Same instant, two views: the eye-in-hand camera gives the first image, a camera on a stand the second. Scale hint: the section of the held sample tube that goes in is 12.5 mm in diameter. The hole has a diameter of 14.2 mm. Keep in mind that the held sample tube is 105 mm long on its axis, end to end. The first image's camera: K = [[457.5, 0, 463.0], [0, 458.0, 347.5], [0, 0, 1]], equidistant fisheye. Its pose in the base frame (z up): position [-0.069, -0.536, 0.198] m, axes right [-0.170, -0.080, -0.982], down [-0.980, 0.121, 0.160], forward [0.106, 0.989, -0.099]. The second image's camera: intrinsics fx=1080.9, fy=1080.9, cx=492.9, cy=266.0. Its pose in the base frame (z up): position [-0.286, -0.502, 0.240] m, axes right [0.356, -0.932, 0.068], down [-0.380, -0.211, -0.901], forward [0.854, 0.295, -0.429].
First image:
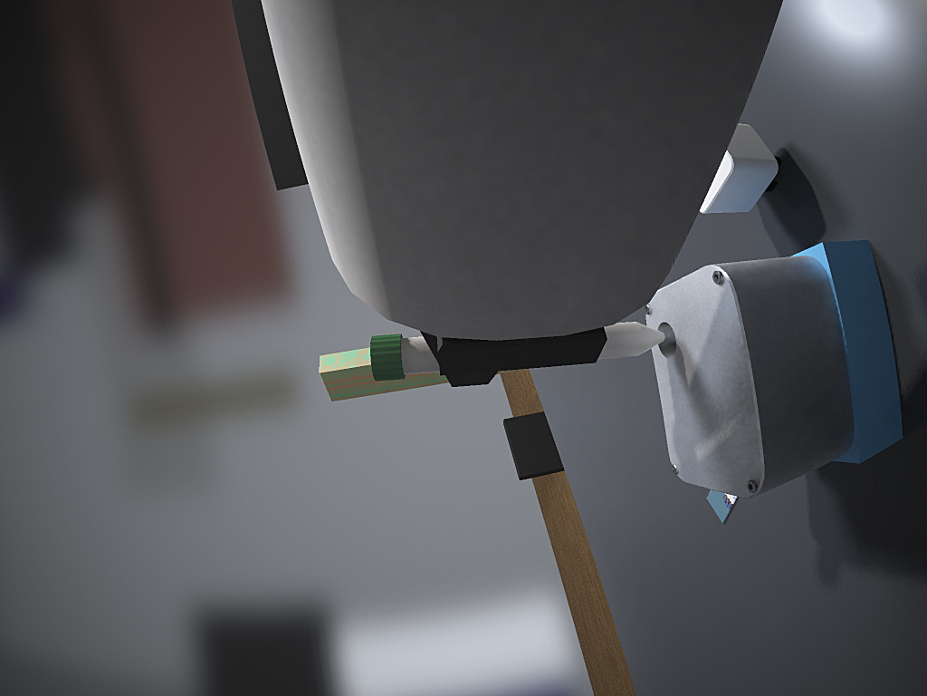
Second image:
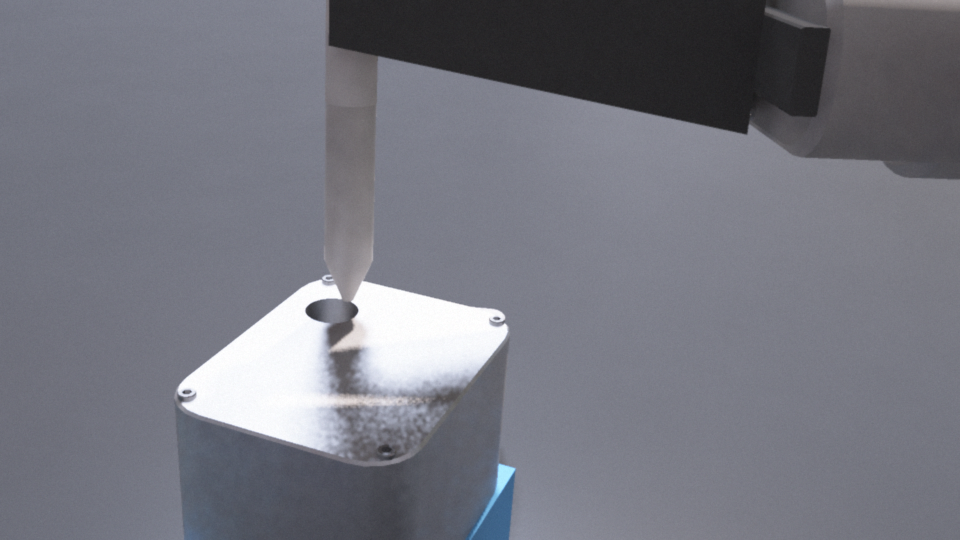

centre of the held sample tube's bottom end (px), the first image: x=662, y=336
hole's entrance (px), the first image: x=666, y=340
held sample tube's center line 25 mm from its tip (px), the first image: x=601, y=341
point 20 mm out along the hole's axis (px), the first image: x=621, y=348
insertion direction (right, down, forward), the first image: [0.98, -0.16, 0.10]
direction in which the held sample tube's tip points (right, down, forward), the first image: [1.00, -0.07, 0.05]
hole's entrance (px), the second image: x=332, y=310
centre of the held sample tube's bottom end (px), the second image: x=348, y=299
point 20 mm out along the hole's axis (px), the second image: x=332, y=241
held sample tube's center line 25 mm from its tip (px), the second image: x=349, y=208
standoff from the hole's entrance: 4 mm
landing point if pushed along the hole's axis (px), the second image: x=347, y=311
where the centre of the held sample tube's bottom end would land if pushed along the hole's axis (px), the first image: x=670, y=335
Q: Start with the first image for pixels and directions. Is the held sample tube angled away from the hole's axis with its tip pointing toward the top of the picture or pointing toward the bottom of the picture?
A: down
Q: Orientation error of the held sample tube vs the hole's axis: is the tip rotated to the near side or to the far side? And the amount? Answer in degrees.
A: 3° to the near side
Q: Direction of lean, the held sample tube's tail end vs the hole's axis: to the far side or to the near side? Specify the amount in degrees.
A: 3° to the far side
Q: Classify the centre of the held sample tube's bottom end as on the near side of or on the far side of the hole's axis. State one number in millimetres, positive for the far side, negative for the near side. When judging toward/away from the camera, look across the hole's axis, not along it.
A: -4
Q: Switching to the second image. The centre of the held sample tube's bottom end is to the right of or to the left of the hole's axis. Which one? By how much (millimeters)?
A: 4 mm right
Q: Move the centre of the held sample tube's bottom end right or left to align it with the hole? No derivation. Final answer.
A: left
